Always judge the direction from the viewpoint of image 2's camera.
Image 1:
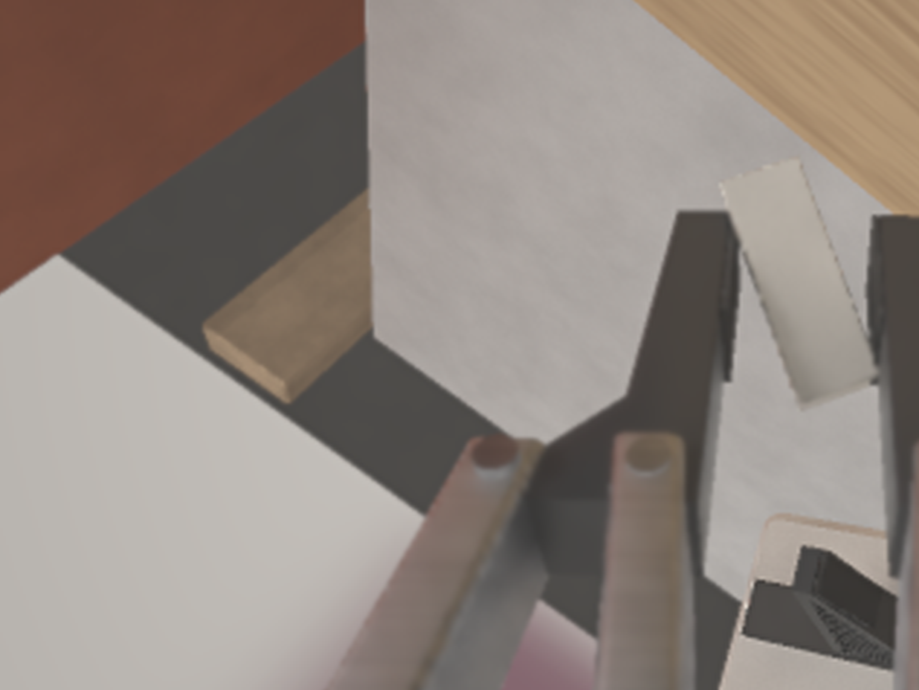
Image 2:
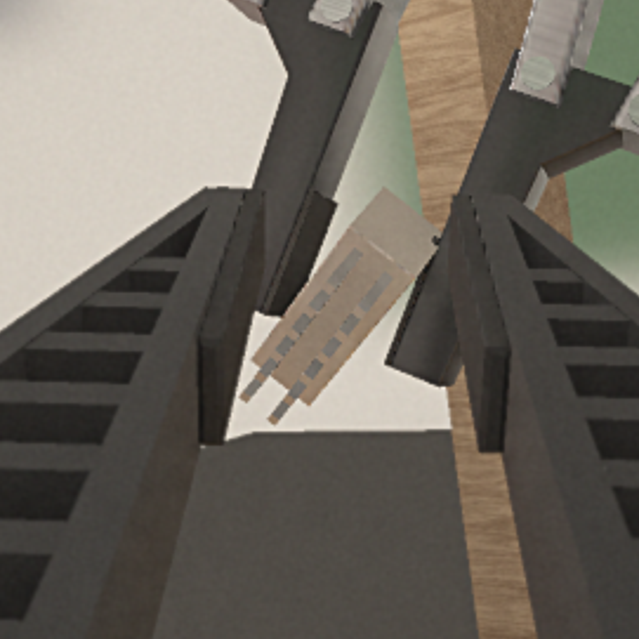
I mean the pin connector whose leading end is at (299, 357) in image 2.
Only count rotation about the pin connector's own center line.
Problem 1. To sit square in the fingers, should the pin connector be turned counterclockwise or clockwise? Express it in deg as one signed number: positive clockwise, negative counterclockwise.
-21
